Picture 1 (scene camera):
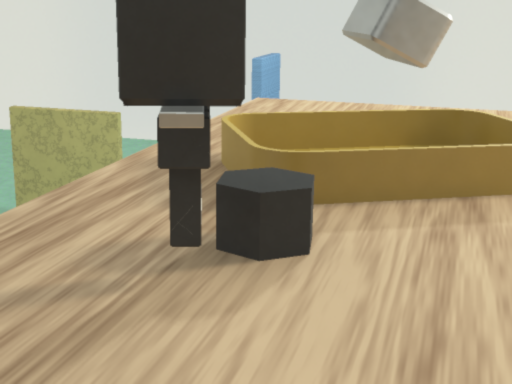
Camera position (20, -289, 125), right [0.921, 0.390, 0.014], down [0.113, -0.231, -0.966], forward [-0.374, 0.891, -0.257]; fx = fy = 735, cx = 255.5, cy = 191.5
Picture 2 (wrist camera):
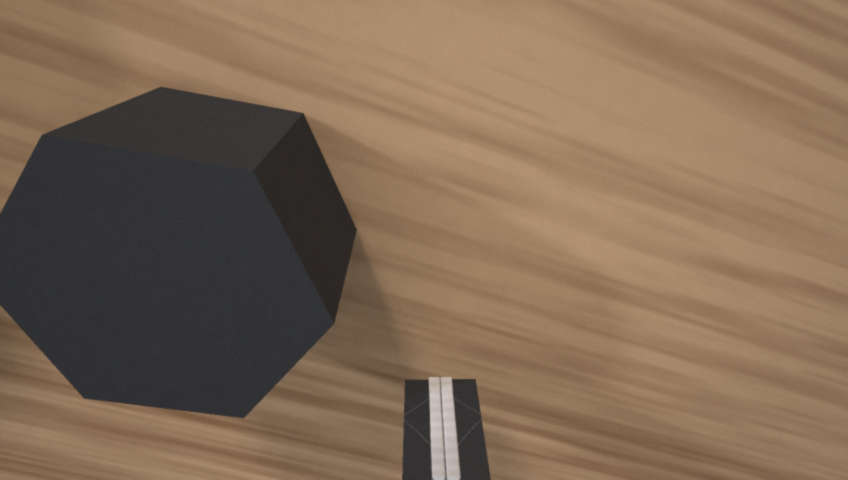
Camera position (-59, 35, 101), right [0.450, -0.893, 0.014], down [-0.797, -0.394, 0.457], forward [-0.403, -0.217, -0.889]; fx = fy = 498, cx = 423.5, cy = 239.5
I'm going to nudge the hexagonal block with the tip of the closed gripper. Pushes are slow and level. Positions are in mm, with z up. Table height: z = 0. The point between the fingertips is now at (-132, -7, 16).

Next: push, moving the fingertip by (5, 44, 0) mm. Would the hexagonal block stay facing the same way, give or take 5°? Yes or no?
No
